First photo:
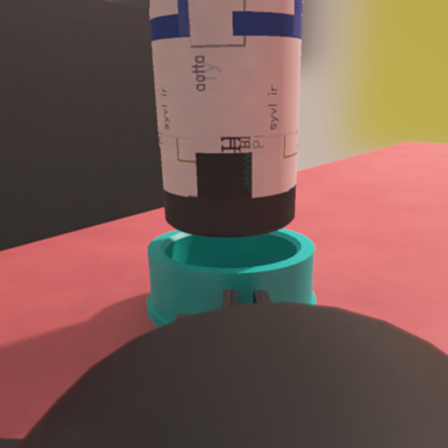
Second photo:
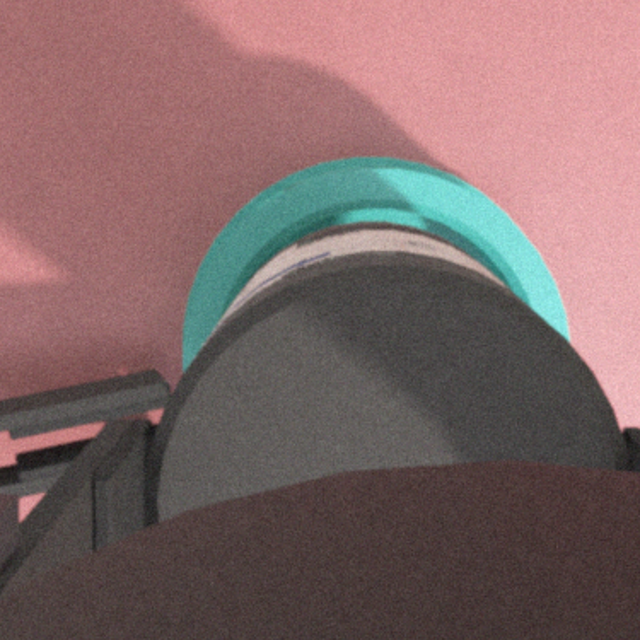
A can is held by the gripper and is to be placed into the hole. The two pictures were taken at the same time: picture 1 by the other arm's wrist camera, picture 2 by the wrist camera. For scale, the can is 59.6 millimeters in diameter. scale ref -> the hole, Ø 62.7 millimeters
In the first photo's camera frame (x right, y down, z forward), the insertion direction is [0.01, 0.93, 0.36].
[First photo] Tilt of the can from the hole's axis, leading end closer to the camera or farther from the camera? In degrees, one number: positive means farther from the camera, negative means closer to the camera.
2

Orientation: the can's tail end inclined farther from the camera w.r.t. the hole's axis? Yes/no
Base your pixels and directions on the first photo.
No

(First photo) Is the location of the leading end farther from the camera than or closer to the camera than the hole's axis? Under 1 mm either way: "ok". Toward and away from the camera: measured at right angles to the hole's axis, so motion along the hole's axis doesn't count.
Closer

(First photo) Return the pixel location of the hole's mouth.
(231, 244)

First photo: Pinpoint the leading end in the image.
(230, 219)

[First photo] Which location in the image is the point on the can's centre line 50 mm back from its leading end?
(227, 104)

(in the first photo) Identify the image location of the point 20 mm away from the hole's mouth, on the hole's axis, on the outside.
(230, 202)

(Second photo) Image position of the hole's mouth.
(378, 364)

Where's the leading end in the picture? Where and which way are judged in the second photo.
(372, 374)

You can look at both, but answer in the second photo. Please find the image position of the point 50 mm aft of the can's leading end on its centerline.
(377, 421)

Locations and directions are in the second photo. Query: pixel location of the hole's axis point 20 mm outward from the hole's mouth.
(383, 380)

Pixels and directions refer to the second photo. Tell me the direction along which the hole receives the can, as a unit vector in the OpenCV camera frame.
[-0.05, -0.16, 0.99]

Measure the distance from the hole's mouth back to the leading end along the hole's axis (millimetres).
12.7 mm

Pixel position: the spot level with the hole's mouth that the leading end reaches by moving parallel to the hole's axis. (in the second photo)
(368, 364)

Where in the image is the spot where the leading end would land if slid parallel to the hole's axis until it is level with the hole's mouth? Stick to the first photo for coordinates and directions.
(230, 245)
